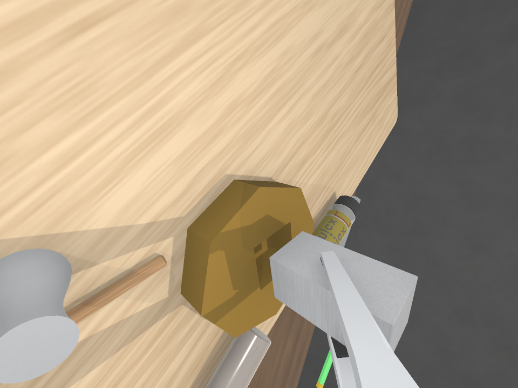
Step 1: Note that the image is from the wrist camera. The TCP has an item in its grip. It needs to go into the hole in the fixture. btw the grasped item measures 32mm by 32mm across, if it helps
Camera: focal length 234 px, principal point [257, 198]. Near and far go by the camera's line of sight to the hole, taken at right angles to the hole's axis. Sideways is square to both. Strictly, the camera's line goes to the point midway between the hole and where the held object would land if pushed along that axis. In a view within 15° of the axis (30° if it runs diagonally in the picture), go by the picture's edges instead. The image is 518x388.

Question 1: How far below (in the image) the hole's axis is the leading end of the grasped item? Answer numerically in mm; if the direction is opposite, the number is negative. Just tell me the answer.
0.7

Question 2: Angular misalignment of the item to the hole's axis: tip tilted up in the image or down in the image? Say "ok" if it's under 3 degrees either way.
ok

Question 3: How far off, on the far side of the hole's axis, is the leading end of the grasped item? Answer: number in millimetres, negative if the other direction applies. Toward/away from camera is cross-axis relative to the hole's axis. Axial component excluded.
-1.0

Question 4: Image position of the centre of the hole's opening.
[275, 255]

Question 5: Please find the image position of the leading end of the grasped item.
[288, 263]

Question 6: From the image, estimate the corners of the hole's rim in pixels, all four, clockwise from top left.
[253, 248], [290, 221], [293, 261], [260, 290]

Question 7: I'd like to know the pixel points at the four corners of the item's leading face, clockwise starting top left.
[268, 257], [302, 230], [304, 268], [274, 297]

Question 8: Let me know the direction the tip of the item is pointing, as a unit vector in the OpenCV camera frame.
[-0.70, -0.23, 0.68]

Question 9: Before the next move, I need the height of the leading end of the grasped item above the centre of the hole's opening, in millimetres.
11.8 mm

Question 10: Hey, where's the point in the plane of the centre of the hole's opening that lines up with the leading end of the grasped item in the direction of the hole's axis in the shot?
[274, 256]

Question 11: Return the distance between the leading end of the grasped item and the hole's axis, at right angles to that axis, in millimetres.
1.2 mm
